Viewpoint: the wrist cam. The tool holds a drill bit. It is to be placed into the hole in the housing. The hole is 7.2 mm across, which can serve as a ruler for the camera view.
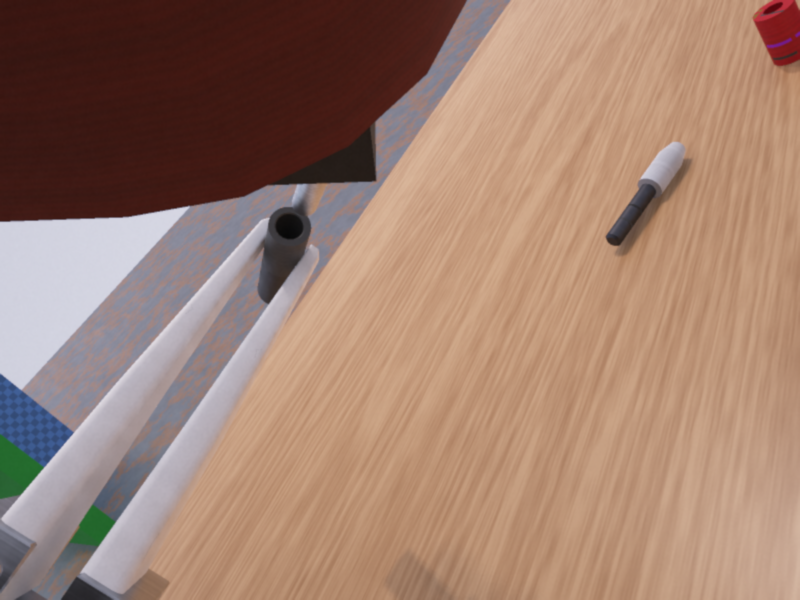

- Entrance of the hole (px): (289, 226)
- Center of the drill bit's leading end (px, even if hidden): (304, 204)
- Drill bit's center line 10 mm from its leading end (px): (309, 191)
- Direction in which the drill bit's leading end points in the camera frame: [-0.24, 0.19, 0.95]
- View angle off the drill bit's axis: 19°
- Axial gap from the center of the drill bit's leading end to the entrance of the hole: 6.3 mm
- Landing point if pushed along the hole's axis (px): (301, 215)
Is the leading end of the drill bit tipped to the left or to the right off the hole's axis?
Left
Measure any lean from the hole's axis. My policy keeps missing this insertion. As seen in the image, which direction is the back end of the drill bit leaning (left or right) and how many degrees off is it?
Right, 2 degrees
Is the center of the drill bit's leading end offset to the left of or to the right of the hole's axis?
Right
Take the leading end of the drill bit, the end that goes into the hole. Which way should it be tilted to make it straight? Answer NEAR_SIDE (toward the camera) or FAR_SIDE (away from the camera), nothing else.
NEAR_SIDE
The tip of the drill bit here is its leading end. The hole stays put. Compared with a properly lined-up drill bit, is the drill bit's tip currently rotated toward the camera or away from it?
The tip is rotated 8° away from the camera.
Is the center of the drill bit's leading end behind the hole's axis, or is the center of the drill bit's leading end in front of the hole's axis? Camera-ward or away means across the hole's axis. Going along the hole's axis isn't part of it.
Behind
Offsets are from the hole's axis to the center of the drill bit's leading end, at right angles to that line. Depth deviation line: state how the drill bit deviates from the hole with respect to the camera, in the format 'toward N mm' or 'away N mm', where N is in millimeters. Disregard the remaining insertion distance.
away 3.9 mm
